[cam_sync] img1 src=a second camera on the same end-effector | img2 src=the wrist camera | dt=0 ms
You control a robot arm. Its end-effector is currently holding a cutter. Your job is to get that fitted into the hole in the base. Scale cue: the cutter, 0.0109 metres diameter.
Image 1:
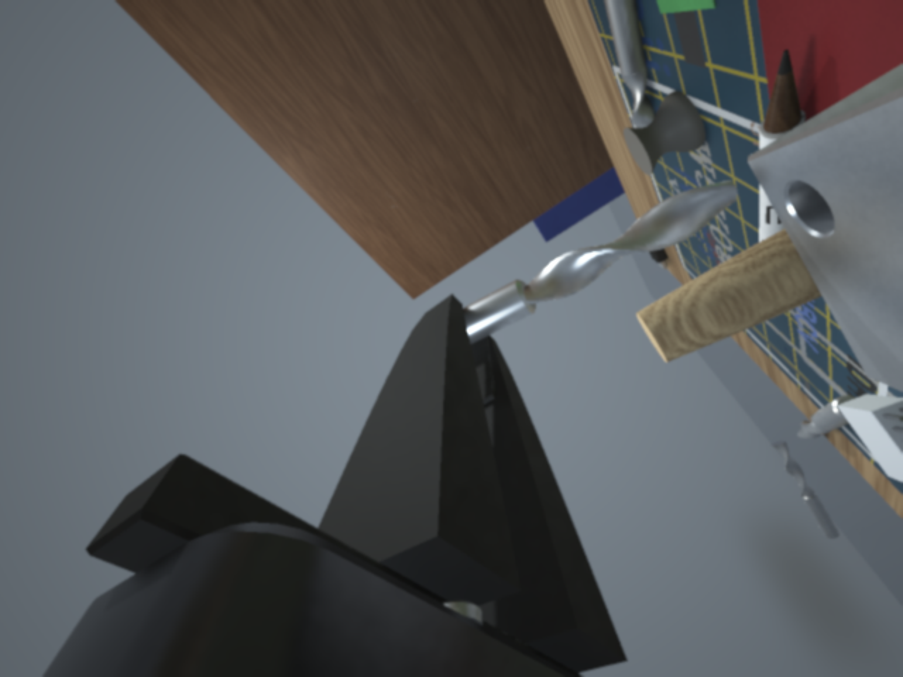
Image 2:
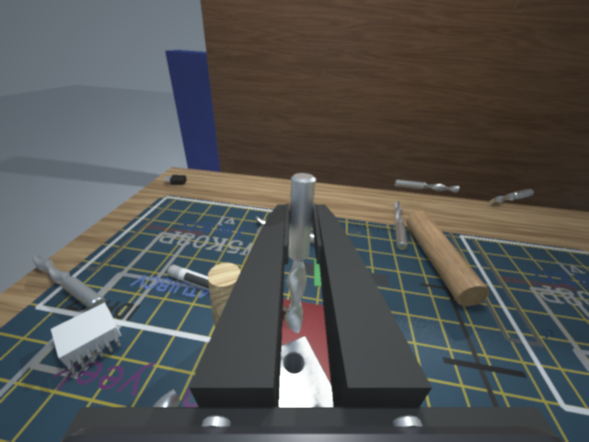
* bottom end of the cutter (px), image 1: [730, 191]
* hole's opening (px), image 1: [807, 209]
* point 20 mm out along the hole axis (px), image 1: [696, 269]
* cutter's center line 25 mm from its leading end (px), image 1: [621, 247]
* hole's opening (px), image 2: [293, 362]
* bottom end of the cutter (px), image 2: [293, 326]
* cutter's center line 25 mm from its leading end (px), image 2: [295, 294]
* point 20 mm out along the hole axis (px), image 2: [295, 341]
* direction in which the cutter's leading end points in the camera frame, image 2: [-0.05, 0.89, 0.46]
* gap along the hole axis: 2 mm
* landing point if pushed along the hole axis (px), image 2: [292, 328]
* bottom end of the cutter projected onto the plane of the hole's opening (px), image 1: [742, 184]
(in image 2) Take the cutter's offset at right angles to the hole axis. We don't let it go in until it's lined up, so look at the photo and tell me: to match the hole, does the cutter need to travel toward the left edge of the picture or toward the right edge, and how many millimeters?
Toward the right edge, 2 mm
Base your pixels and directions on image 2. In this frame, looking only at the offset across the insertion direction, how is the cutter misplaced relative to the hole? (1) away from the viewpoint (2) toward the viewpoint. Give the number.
1
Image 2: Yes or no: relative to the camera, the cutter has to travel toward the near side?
Yes
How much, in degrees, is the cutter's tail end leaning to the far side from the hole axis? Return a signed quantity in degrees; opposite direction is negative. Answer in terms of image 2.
7
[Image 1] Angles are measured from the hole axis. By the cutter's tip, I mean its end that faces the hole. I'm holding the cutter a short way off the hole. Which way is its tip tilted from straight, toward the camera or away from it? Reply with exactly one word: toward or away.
toward
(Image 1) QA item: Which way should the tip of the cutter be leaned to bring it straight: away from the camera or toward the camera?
The tip should be leaned 6° away from the camera.
